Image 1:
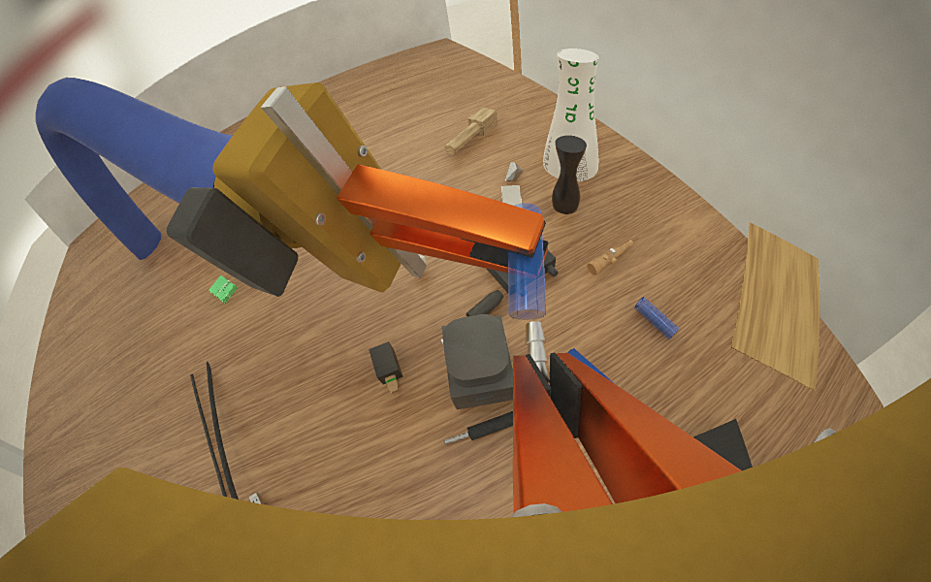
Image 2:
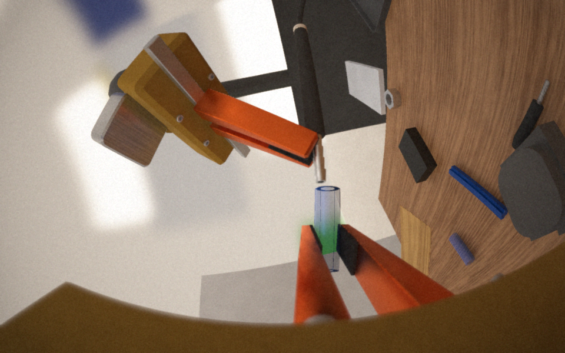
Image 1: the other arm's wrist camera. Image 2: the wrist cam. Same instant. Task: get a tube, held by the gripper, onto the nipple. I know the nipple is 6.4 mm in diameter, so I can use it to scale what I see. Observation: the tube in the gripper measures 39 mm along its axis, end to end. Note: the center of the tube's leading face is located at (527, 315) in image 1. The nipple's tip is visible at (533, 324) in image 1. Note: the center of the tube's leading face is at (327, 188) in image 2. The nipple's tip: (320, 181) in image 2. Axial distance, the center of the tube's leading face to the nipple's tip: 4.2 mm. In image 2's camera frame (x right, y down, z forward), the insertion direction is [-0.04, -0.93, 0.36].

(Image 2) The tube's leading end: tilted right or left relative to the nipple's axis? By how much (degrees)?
6° right
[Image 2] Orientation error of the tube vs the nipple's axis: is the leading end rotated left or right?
right
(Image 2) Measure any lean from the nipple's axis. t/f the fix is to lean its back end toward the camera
true
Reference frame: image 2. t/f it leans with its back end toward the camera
false
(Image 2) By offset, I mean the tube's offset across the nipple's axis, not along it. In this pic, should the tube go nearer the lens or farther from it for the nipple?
Farther
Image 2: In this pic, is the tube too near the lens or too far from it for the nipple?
Too near
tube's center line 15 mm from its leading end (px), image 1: (526, 272)
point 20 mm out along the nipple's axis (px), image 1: (527, 268)
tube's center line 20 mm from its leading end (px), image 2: (327, 230)
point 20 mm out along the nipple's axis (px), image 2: (324, 222)
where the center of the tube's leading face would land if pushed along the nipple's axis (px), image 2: (326, 180)
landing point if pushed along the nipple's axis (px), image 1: (528, 327)
